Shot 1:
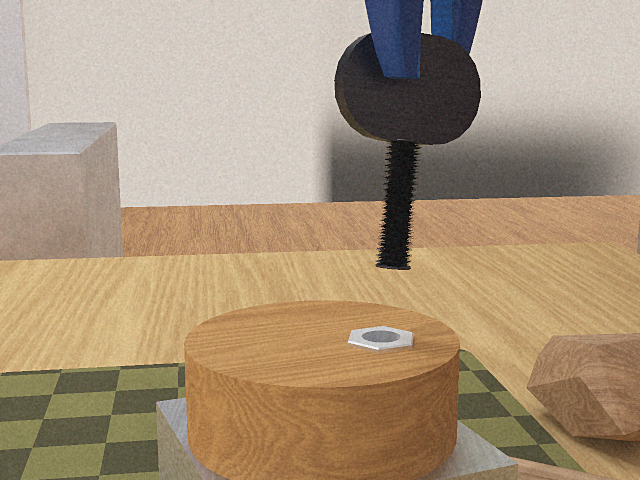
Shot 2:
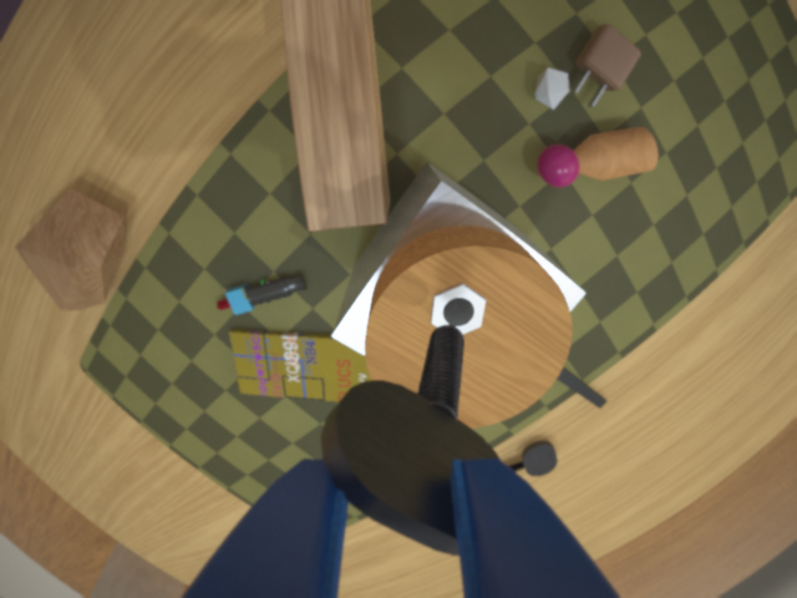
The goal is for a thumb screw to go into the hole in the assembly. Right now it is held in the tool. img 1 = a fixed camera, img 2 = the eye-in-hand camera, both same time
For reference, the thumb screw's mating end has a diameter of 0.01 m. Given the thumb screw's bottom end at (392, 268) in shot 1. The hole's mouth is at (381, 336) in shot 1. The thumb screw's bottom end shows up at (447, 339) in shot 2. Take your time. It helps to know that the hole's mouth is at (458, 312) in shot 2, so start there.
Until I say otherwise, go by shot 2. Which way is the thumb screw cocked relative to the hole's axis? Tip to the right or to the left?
right

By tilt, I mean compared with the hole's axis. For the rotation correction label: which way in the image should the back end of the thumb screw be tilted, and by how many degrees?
Right, 10.0°

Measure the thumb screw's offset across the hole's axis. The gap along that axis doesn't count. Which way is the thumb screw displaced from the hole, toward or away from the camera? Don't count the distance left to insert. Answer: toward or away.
toward

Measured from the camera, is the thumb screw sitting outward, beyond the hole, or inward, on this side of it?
Inward
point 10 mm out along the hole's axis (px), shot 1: (381, 300)
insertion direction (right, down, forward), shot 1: [0.00, 0.98, 0.21]
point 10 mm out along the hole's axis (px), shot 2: (462, 326)
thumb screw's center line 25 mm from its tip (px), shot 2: (438, 393)
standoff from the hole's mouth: 17.7 mm
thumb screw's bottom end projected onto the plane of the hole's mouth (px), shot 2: (441, 311)
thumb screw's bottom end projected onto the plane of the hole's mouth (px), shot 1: (391, 331)

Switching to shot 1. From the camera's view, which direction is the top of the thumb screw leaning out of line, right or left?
Right

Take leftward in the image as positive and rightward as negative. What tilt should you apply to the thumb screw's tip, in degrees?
-4.3°
